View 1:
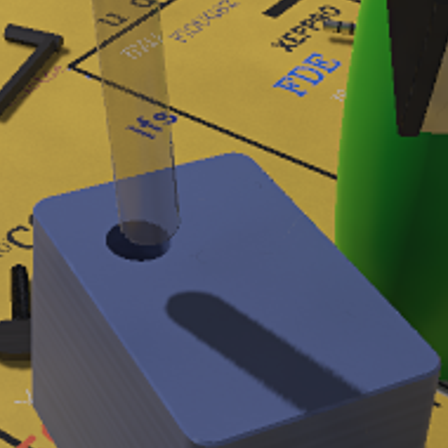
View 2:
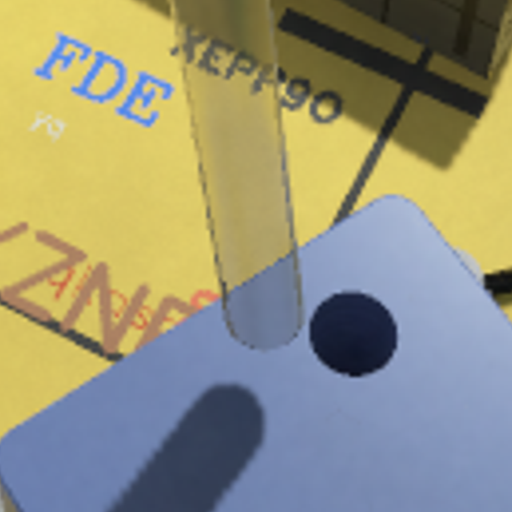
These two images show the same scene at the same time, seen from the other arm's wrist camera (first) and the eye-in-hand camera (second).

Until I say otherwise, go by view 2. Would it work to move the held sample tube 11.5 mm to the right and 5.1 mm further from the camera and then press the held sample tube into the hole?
No. Swing the held sample tube's top 7° to the right and 6° nearer to the camera, pivoting on its lower end. Then make that move, and push it straight in.
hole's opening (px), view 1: (138, 240)
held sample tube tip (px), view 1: (150, 226)
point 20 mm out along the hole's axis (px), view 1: (143, 147)
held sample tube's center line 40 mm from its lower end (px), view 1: (128, 30)
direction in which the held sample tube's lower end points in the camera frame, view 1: [0.11, 0.81, 0.57]
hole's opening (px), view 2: (353, 333)
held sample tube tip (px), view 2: (265, 317)
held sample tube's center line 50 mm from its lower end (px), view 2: (231, 83)
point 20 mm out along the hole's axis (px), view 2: (365, 270)
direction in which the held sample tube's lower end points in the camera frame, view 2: [0.11, 0.68, 0.72]
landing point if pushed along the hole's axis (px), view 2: (261, 355)
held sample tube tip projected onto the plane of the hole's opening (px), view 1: (146, 285)
